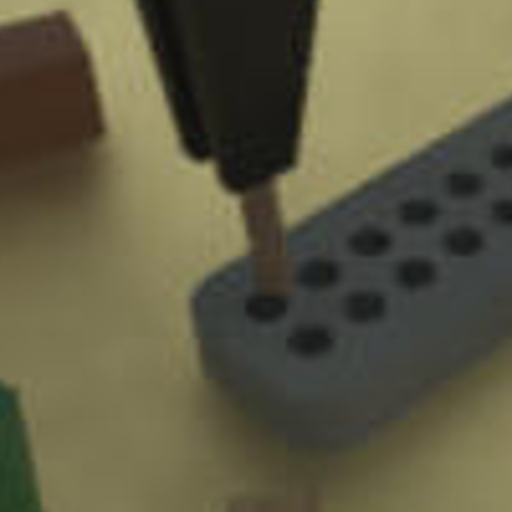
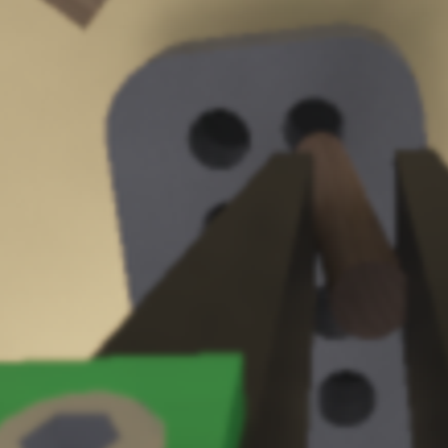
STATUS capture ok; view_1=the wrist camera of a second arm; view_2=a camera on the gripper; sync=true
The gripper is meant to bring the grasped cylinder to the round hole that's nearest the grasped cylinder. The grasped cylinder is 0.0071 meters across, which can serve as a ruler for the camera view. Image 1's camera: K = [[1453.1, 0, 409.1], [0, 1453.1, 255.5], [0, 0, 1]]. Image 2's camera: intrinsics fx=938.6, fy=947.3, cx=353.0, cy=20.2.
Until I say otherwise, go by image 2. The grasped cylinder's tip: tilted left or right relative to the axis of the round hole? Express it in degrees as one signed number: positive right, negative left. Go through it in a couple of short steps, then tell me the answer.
Tip at (320, 159)
30 mm back along its center line: (348, 235)
If it were straight, that would be at (312, 238)
The difference has a component of 35.7 px right
At about 9.68 px/mm, that's 35.7 / 9.68 = 3.7 mm
Its tail end leans asin(3.7 / 30) = 7° that way, so its tip points left
Answer: -7

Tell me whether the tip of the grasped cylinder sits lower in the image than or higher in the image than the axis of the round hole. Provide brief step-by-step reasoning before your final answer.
Tip at (320, 159), round hole at (313, 129)
Gap along the axis ≈ 3.2 mm
Pushed straight in, it lands at (321, 153)
Its miss has a component of 24.1 px down in the image
Scale that way ≈ 7.14 px/mm
Offset = 24.1 / 7.14 = 3.4 mm
Answer: Lower
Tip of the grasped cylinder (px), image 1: (276, 283)
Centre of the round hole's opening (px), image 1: (266, 306)
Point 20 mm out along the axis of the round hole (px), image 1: (254, 225)
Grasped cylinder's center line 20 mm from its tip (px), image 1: (258, 196)
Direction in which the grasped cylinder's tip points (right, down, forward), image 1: [0.12, 0.81, 0.58]
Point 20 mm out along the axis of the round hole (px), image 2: (307, 170)
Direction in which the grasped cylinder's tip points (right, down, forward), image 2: [-0.13, -0.12, 0.98]
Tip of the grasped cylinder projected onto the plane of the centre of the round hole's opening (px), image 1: (278, 295)
